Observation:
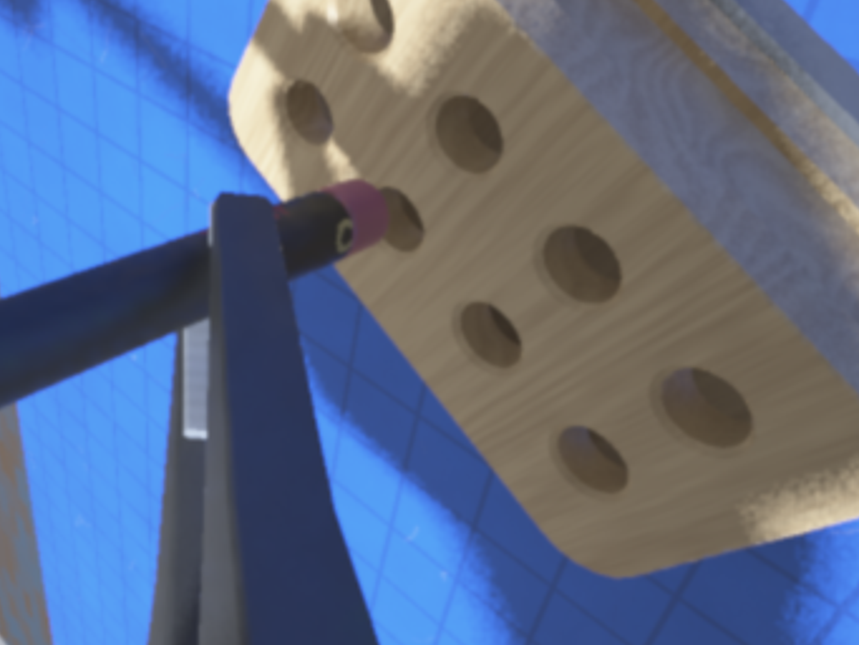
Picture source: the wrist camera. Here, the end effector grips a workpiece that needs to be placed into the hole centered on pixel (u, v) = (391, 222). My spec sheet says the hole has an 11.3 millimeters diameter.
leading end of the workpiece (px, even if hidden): (360, 212)
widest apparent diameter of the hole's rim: 72 px
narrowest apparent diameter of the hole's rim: 46 px
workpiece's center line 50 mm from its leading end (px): (112, 309)

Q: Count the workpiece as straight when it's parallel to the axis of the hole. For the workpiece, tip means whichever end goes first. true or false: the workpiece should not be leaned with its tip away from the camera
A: true
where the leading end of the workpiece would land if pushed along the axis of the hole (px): (420, 179)
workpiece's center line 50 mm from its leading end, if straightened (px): (66, 378)

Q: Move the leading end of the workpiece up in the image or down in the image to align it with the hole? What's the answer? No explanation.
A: down

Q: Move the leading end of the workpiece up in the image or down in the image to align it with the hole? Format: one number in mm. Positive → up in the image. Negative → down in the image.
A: -4
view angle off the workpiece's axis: 34°

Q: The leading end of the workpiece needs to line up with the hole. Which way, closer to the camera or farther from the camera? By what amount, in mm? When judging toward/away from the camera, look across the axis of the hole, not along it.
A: farther, 11 mm

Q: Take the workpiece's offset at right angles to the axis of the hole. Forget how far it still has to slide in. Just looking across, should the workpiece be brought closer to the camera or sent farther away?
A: farther away
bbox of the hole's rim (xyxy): [365, 189, 419, 254]

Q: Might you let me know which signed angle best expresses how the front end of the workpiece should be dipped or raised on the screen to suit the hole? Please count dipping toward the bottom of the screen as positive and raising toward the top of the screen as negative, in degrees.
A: -4°

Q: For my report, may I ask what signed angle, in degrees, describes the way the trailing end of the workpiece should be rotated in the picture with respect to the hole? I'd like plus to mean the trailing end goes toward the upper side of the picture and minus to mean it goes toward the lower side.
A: -4°
